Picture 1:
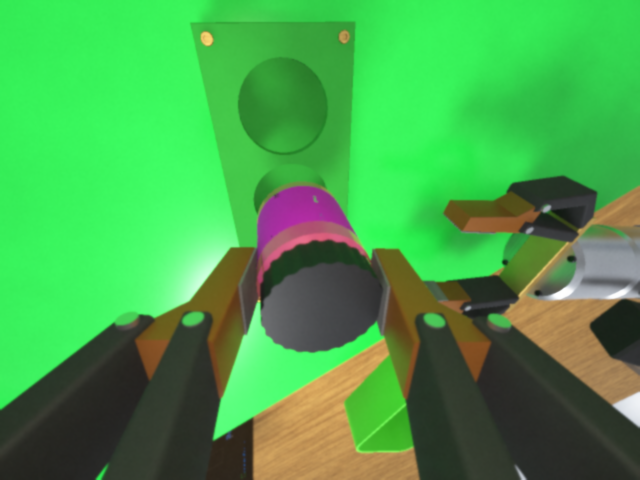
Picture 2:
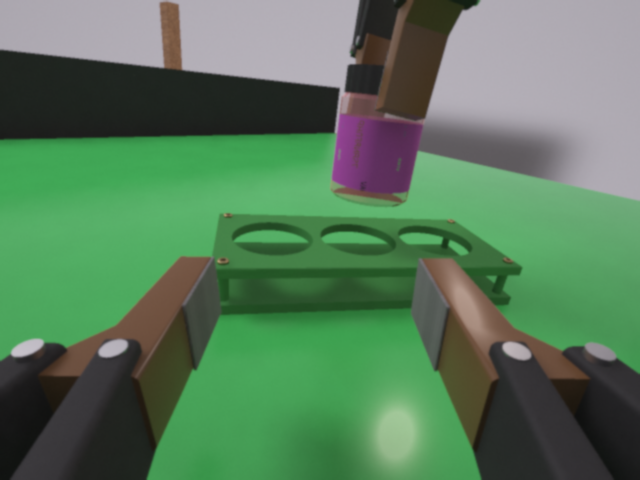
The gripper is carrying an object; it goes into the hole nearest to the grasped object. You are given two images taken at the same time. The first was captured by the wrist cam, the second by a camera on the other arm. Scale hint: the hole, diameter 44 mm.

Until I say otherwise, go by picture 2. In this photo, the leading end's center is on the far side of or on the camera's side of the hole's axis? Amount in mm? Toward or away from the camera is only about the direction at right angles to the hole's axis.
0 mm
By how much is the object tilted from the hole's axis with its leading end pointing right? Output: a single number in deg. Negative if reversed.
0
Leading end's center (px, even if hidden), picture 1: (299, 219)
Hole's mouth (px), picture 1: (291, 200)
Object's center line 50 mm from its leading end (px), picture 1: (317, 286)
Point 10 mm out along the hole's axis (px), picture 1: (294, 208)
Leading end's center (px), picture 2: (367, 196)
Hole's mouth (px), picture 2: (358, 238)
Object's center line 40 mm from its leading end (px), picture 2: (380, 119)
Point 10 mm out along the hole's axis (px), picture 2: (360, 222)
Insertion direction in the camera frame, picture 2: [-0.10, 0.91, 0.40]
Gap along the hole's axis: 26 mm
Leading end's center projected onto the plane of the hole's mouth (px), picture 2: (360, 238)
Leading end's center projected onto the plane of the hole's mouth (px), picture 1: (293, 198)
